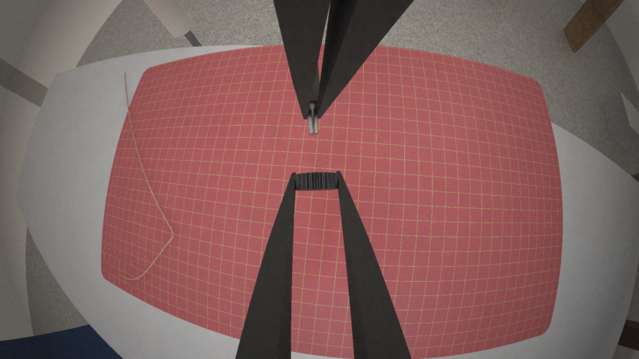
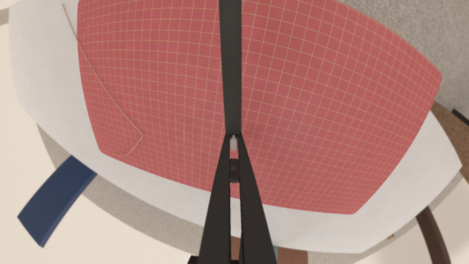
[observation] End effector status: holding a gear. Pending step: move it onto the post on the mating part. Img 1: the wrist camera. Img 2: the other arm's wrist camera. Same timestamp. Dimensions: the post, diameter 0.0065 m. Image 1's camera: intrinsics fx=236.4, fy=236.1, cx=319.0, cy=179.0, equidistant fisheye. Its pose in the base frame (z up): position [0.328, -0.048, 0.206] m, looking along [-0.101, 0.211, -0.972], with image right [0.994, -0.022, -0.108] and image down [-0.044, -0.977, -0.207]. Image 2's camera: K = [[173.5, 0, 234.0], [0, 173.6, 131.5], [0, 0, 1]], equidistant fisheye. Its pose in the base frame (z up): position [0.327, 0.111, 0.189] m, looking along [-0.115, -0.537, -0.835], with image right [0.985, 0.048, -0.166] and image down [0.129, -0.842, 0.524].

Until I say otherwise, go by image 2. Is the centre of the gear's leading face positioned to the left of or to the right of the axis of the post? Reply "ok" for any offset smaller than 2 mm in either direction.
ok
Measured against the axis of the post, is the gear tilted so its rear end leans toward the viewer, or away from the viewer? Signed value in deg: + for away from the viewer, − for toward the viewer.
0
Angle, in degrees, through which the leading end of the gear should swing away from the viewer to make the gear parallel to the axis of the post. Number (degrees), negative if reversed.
0
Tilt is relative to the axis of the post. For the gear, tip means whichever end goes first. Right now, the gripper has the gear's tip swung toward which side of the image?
Right
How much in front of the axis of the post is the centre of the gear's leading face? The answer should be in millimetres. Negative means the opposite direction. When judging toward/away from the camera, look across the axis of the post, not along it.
+2
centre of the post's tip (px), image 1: (314, 134)
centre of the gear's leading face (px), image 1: (316, 174)
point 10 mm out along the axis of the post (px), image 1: (315, 148)
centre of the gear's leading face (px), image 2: (233, 167)
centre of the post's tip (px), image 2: (233, 147)
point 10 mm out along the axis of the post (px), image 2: (234, 155)
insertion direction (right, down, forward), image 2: [-0.02, -0.77, -0.64]
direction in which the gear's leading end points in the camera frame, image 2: [0.03, -0.77, -0.64]
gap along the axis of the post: 27 mm
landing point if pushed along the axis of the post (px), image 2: (233, 149)
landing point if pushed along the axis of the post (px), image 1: (313, 133)
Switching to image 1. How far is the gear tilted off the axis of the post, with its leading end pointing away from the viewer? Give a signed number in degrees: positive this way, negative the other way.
0
